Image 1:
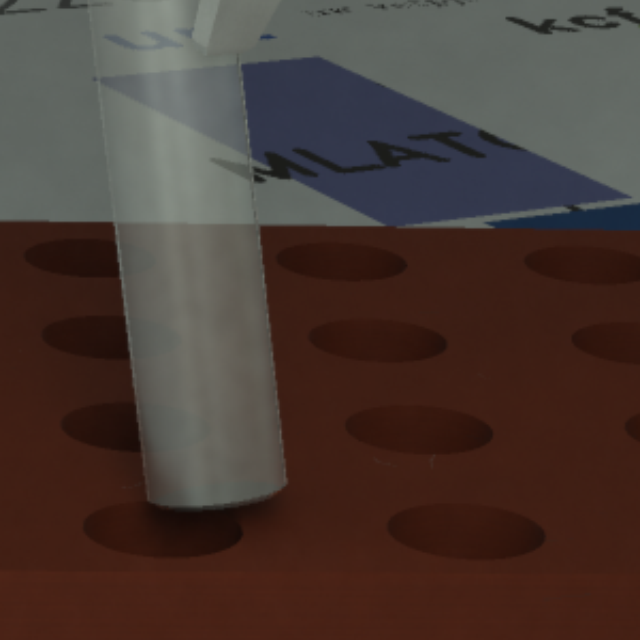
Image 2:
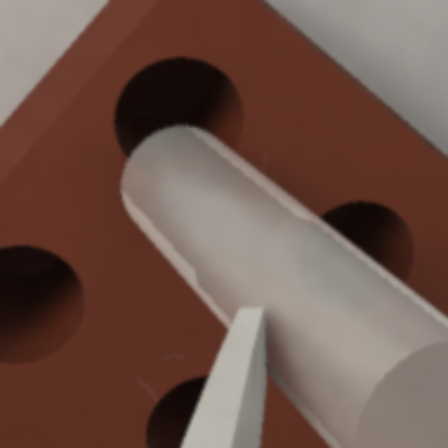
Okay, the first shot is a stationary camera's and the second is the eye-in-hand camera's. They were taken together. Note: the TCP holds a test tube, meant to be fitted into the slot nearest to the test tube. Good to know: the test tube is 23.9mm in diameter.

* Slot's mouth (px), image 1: [162, 529]
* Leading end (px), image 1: [217, 495]
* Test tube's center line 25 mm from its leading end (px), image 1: [200, 350]
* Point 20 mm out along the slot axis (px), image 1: [167, 416]
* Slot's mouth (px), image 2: [179, 119]
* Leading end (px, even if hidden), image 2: [176, 180]
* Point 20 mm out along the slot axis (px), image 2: [190, 147]
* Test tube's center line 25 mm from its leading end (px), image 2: [217, 219]
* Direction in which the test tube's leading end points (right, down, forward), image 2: [-0.46, -0.24, 0.86]
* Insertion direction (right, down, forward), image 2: [-0.26, -0.25, 0.93]
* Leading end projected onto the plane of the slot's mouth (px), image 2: [174, 175]
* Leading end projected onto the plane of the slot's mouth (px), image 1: [216, 514]
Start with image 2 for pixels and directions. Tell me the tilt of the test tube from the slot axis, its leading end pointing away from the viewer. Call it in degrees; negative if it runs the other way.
-4
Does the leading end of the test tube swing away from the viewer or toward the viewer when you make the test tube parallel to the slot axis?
Away
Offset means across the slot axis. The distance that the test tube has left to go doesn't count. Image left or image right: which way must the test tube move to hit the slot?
Image right
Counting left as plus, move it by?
-4.6 mm
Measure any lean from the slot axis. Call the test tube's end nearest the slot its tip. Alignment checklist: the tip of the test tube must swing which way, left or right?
right
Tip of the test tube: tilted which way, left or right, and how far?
12° to the left
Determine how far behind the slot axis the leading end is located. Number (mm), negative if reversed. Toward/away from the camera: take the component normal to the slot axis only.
11.2
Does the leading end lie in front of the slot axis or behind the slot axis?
Behind
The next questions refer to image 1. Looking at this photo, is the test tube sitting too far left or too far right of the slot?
It's sitting too far right.
